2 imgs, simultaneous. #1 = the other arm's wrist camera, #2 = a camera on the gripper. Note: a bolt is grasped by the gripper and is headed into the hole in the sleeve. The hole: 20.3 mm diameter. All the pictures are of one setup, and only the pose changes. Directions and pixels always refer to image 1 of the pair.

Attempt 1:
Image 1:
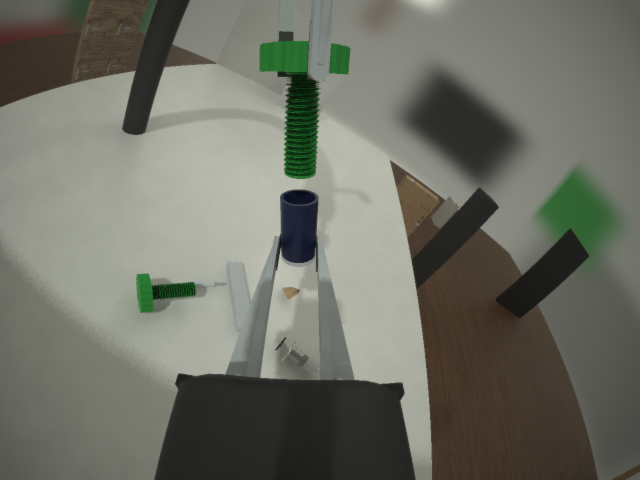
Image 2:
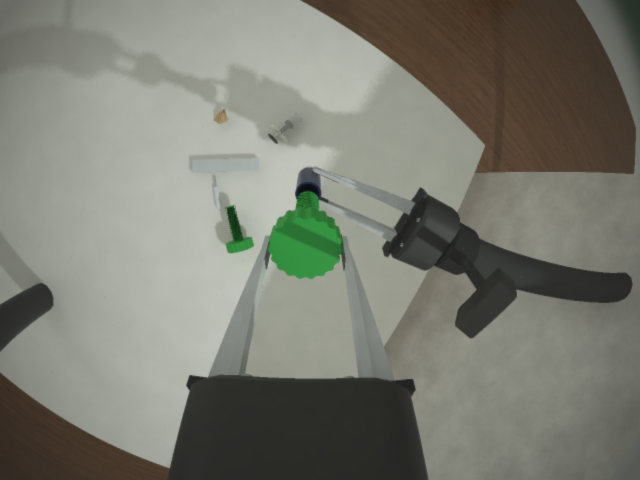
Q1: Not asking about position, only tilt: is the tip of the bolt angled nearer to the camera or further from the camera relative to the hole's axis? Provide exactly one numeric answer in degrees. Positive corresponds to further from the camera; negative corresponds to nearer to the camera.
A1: 0
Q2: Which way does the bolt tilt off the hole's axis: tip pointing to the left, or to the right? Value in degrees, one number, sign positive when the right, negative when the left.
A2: 0
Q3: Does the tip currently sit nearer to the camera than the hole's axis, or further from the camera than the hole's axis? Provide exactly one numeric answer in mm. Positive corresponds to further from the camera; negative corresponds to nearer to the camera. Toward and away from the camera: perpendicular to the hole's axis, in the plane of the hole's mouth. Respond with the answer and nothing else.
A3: 0.0

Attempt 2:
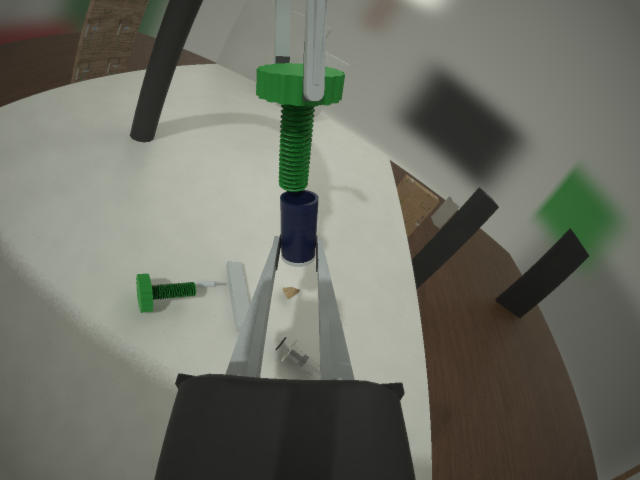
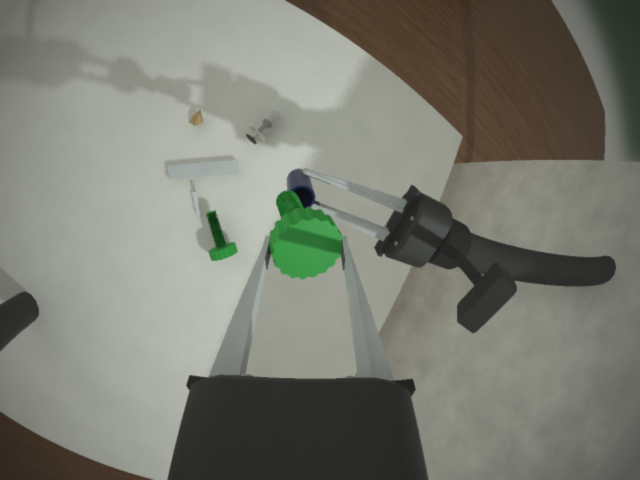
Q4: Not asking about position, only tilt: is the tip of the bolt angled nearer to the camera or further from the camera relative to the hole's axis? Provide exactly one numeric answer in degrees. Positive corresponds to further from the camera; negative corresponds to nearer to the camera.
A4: +9
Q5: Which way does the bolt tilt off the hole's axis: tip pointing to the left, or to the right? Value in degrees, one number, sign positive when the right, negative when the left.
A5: -2
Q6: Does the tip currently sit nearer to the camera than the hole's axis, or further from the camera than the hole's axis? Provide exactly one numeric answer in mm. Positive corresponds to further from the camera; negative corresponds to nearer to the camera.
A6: +12.3
